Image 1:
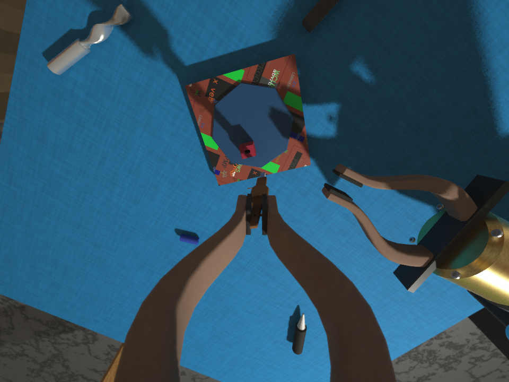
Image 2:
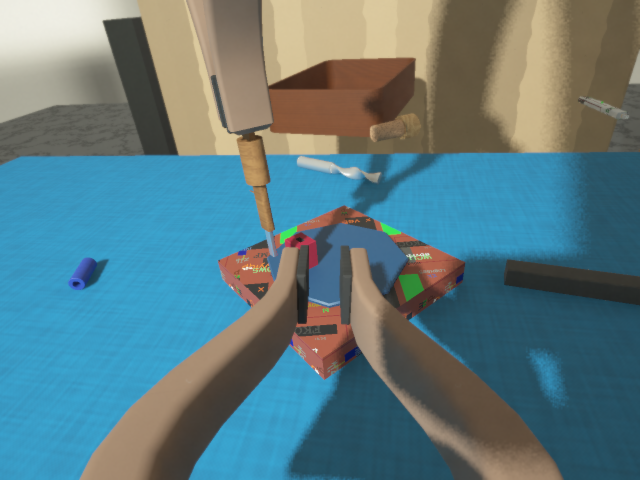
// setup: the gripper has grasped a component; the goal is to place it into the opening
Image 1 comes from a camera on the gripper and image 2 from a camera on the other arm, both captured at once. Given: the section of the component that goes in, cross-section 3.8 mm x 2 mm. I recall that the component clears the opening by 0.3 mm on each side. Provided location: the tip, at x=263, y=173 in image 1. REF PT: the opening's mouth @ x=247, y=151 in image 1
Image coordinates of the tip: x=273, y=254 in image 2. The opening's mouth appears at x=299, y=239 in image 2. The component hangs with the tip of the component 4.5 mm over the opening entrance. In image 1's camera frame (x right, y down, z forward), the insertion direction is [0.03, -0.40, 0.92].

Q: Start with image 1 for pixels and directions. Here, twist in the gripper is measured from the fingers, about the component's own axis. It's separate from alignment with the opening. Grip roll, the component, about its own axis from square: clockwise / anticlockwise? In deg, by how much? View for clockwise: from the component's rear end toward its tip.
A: Unclear from this view: probably between 27° clockwise and 22° anticlockwise. I'd look again from closer, or from another side.
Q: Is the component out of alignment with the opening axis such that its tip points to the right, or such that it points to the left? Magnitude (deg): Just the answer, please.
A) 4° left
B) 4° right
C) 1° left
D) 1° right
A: B
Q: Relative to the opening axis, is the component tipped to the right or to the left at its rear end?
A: left
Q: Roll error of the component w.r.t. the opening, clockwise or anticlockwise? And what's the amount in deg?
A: Hard to tell from this view: probably between 45° clockwise and 5° anticlockwise. A closer look or another angle would help.
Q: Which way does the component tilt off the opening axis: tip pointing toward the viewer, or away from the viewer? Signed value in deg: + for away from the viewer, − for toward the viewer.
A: -2
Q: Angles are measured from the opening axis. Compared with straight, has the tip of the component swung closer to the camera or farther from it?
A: closer
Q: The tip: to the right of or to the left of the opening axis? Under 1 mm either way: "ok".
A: right
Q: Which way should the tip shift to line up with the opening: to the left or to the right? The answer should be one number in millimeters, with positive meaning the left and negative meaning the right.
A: 13.9
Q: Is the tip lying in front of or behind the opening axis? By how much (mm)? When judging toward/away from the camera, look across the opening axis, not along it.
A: 15.5 mm behind
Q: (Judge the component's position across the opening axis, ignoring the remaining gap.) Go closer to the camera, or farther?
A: Closer.
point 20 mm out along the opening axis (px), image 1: x=245, y=158
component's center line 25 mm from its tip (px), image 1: x=260, y=185
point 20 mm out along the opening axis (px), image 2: x=295, y=200
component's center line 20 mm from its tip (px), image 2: x=264, y=211
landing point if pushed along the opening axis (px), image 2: x=275, y=263
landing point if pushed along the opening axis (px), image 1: x=263, y=171
